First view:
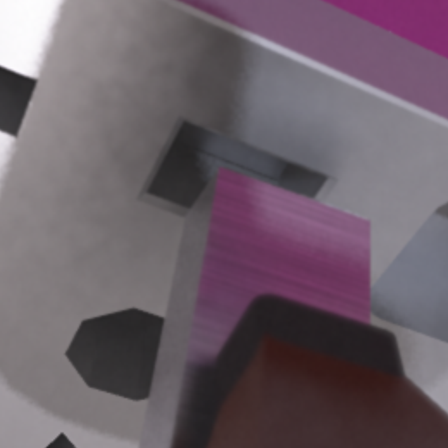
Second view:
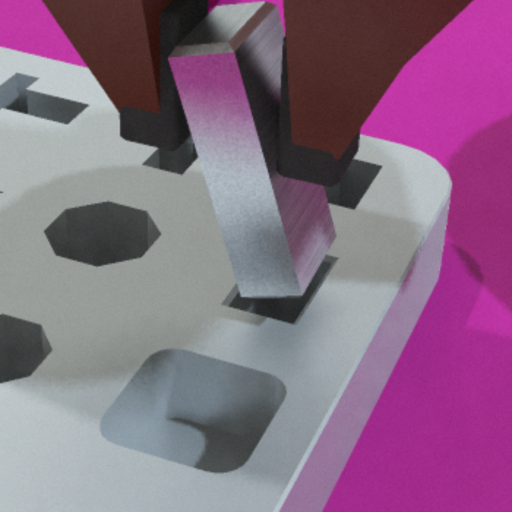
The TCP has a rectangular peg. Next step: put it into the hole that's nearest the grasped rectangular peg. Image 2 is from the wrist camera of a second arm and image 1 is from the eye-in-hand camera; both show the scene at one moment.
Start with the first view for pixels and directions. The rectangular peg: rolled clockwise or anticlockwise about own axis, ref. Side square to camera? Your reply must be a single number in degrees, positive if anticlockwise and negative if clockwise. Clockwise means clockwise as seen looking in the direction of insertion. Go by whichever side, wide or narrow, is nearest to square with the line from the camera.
-22

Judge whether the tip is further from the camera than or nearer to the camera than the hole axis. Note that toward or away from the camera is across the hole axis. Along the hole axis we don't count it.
nearer

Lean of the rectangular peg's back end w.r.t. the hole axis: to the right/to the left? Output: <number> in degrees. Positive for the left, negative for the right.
8

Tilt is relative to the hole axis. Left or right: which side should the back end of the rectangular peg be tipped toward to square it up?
Right

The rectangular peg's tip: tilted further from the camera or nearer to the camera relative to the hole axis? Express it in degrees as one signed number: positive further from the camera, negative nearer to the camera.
-16

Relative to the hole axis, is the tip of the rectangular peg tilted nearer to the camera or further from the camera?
nearer

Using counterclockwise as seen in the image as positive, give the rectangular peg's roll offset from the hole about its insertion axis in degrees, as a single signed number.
2

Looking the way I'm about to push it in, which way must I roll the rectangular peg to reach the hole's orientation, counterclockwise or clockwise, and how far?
Clockwise, 2°.
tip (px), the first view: [276, 210]
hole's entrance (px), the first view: [236, 189]
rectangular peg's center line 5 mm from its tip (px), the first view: [272, 253]
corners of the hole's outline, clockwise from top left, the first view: [183, 124], [329, 182], [283, 248], [145, 197]
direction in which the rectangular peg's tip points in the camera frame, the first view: [0.13, -0.76, 0.64]
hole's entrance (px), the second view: [281, 280]
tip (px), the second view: [291, 271]
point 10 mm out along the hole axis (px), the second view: [284, 223]
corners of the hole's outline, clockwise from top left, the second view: [271, 243], [332, 259], [293, 320], [227, 302]
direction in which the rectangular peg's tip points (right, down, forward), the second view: [0.19, 0.86, 0.48]
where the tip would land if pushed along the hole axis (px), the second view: [290, 296]
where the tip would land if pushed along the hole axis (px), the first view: [274, 182]

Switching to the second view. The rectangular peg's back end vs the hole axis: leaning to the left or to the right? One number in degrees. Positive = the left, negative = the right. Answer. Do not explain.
17

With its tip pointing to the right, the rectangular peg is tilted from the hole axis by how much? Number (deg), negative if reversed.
17
